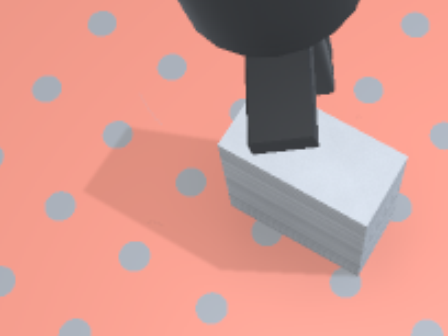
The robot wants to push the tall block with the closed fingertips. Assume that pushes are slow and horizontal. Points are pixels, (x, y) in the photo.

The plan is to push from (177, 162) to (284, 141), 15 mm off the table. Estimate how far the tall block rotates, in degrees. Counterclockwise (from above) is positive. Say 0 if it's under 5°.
-19
